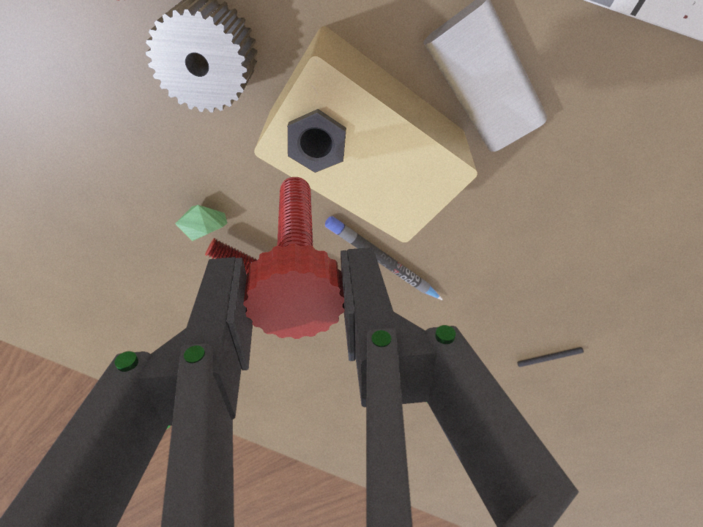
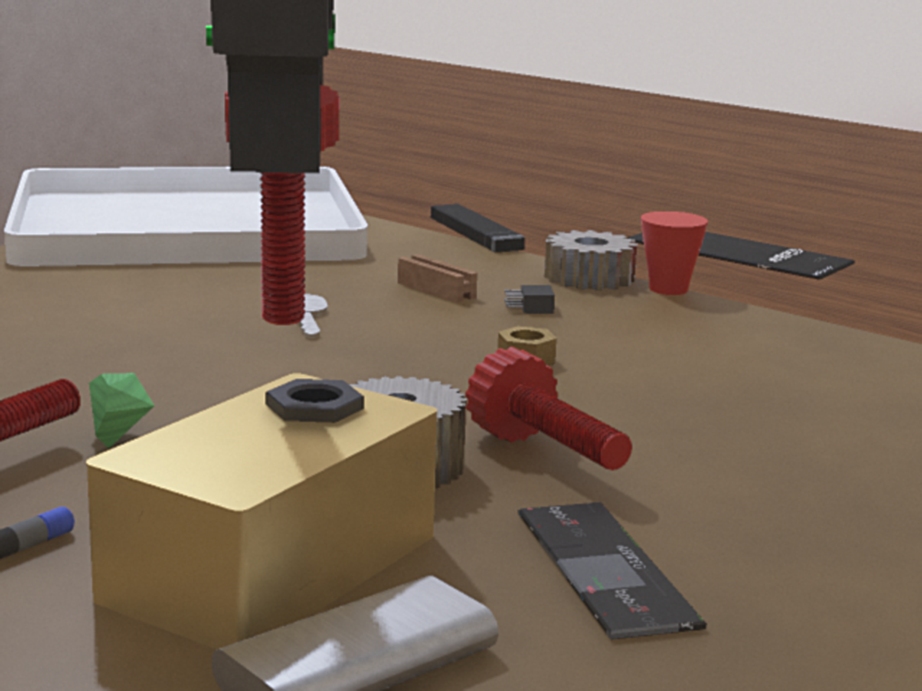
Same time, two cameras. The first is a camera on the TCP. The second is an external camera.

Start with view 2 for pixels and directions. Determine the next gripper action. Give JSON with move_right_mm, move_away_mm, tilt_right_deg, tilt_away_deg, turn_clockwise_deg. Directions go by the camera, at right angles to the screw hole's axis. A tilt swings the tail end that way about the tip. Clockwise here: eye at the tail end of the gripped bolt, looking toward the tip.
{"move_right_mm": 8.4, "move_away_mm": -7.0, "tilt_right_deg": 0, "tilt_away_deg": 7, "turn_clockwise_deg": 0}
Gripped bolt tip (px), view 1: (295, 189)
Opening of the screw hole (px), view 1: (315, 144)
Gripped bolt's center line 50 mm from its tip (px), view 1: (295, 279)
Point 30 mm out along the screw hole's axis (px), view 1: (307, 185)
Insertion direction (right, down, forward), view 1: [0.04, -0.68, 0.73]
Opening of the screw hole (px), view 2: (314, 393)
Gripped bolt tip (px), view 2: (283, 317)
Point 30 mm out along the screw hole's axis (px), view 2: (315, 285)
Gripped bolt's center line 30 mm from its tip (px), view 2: (282, 212)
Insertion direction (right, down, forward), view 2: [-0.03, 0.95, 0.31]
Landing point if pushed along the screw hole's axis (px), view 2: (283, 384)
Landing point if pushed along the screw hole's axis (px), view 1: (301, 163)

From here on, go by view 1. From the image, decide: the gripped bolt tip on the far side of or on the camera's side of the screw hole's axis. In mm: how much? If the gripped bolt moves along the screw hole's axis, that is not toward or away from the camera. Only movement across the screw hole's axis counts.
Far side, 10 mm

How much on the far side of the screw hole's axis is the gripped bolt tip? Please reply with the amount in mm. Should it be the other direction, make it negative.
10
